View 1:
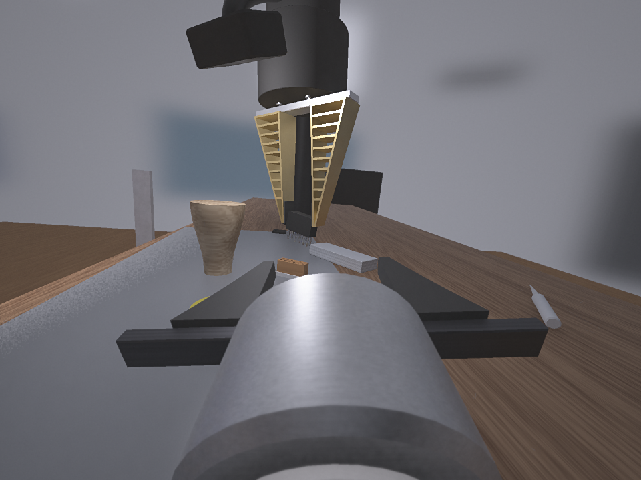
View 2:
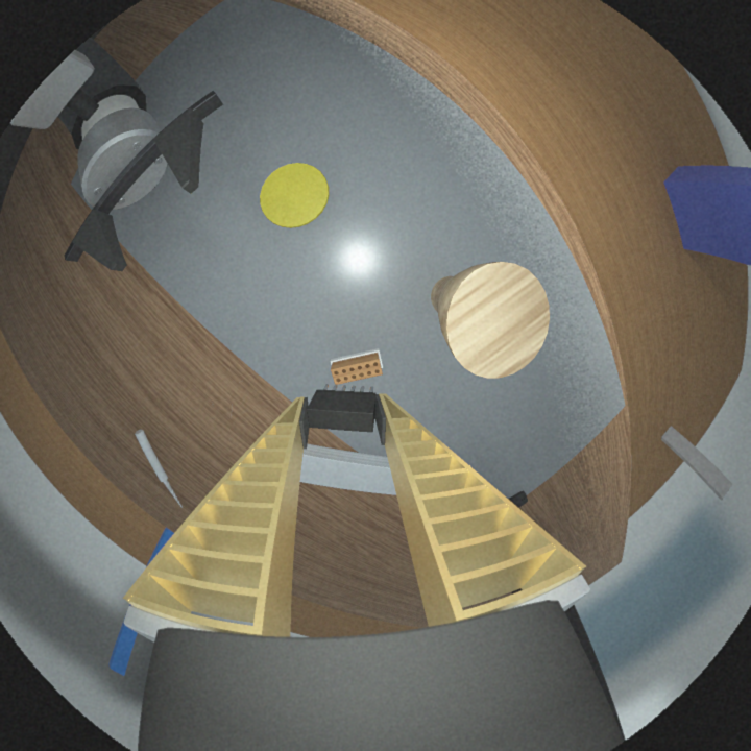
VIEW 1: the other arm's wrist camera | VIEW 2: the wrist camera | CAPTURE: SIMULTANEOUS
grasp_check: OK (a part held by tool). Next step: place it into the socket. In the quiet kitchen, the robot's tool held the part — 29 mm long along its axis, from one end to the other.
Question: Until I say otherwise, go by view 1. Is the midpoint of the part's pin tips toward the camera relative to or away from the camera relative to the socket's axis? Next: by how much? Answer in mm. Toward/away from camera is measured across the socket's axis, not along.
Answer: 1.3 mm toward

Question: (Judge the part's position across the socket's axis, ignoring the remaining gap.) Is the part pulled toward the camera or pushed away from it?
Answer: pulled

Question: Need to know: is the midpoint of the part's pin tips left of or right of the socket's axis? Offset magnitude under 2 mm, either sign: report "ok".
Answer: right

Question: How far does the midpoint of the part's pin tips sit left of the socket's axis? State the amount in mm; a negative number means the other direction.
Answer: -4.2

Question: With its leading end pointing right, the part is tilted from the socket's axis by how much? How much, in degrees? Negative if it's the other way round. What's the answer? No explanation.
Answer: -7

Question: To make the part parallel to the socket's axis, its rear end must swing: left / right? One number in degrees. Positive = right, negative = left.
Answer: -7

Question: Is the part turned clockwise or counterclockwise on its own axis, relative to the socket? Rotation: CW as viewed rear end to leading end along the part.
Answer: clockwise

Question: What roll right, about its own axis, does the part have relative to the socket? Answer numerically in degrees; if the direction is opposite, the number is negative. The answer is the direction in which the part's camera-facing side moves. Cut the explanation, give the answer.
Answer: -13

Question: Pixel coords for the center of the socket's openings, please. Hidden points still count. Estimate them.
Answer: (293, 261)

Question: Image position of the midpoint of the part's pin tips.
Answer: (298, 241)

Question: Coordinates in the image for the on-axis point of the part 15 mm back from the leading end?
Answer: (301, 228)

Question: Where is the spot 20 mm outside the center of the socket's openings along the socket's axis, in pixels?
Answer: (294, 242)

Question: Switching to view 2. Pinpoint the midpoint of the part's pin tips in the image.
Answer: (349, 390)

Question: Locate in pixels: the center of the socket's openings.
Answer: (356, 372)

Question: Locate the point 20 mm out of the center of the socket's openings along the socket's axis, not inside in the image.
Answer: (356, 386)

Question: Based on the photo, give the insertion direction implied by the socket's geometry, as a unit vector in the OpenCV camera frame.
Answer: [-0.04, -0.42, 0.91]

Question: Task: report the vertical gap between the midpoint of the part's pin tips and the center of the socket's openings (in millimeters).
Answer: 21.4

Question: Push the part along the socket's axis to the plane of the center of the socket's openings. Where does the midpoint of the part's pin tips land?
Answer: (350, 374)

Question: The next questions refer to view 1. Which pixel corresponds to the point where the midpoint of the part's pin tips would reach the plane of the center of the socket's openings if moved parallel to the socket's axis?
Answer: (297, 261)

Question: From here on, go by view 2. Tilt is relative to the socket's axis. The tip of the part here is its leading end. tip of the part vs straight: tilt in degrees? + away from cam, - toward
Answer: -2°

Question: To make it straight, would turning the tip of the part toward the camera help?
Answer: No
